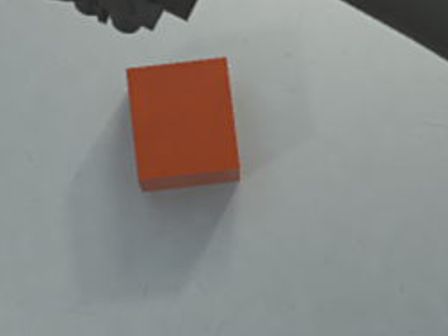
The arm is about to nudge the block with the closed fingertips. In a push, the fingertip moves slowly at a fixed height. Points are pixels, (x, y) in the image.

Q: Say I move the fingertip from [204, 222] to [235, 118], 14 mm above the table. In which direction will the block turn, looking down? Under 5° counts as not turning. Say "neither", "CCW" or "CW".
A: CCW
